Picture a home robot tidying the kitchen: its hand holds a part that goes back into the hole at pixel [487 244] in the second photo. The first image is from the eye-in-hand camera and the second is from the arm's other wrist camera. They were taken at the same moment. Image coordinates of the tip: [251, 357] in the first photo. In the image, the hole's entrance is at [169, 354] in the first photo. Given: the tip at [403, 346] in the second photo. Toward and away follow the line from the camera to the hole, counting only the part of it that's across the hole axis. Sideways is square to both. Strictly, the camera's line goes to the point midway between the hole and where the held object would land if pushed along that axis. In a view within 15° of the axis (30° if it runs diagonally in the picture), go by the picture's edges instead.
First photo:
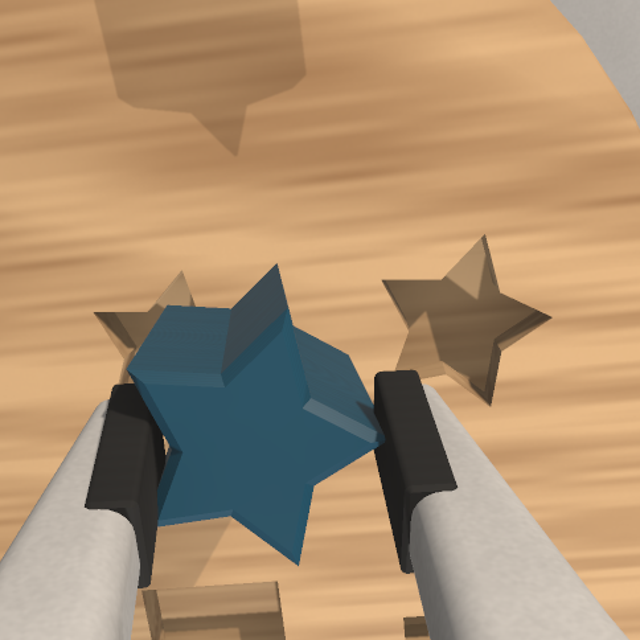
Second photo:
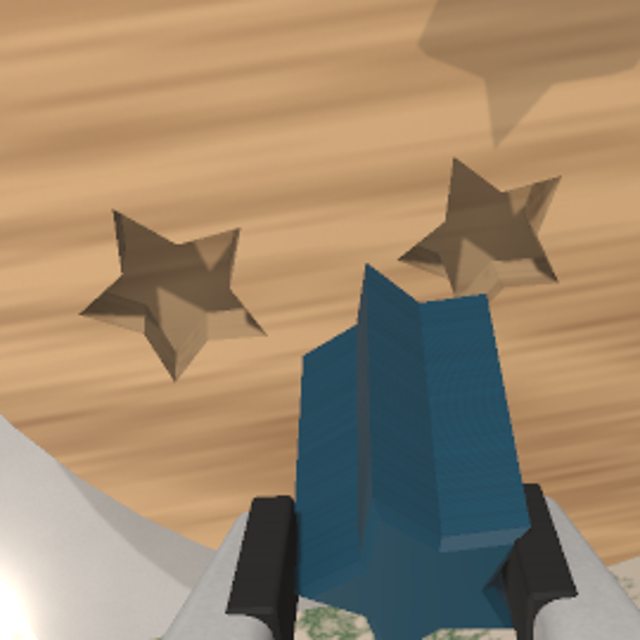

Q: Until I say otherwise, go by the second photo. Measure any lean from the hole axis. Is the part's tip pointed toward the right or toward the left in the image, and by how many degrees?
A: Toward the right, 7°
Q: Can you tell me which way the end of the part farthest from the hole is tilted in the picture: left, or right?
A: Left
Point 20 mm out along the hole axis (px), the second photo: [515, 301]
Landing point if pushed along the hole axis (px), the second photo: [383, 280]
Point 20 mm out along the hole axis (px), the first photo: [145, 383]
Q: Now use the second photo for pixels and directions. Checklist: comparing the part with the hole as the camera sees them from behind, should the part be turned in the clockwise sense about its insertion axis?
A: No
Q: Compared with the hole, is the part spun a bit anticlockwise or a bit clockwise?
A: clockwise
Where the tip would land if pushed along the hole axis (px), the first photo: [265, 328]
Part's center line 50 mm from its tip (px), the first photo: [249, 445]
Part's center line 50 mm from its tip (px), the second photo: [419, 585]
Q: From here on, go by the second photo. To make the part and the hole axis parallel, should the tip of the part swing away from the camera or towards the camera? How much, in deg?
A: 0°
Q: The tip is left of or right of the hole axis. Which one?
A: Left
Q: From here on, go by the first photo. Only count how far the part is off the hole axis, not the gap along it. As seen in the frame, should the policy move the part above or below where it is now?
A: Below
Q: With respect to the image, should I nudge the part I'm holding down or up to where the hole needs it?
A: down
